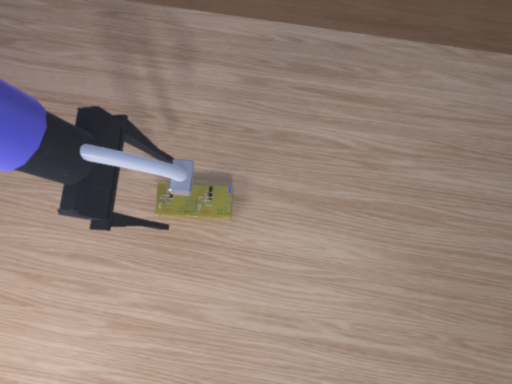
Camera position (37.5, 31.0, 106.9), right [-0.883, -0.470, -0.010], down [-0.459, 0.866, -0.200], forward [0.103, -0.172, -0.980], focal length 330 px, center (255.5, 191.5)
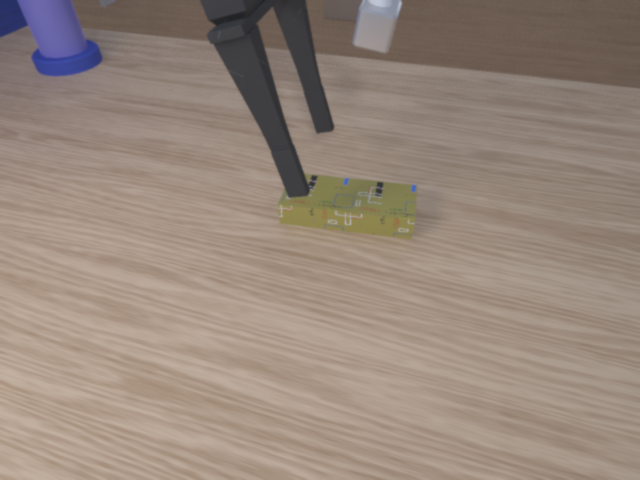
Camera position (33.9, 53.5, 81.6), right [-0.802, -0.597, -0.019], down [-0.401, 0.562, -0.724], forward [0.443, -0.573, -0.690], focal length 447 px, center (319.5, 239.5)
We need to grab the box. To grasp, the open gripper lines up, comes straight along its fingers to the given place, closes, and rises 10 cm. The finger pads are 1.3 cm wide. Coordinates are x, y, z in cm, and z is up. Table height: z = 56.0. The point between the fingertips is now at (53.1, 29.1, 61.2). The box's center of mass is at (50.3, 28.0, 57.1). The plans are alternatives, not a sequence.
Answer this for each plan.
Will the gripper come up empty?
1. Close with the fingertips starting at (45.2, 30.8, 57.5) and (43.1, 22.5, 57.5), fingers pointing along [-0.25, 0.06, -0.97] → Yes
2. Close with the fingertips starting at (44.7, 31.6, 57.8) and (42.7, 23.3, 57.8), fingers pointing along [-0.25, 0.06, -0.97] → Yes
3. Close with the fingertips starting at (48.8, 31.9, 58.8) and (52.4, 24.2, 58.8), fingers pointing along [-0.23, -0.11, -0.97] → Yes
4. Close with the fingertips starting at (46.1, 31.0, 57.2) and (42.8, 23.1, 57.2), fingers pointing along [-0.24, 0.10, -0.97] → Yes
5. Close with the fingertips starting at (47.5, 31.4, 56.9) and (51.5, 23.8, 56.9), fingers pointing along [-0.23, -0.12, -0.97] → No
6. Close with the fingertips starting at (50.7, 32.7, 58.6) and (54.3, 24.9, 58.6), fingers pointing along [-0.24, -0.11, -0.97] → Yes
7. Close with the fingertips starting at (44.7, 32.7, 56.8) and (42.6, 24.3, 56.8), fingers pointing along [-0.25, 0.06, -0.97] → Yes
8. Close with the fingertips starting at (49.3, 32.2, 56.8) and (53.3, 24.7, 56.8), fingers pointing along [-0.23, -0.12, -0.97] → No
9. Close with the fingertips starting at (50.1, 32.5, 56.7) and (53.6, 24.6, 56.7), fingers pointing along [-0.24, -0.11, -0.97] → No
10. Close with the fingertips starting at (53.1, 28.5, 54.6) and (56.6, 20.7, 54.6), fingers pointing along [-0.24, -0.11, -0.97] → Yes
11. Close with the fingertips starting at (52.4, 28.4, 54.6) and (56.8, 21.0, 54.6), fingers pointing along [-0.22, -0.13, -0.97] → Yes
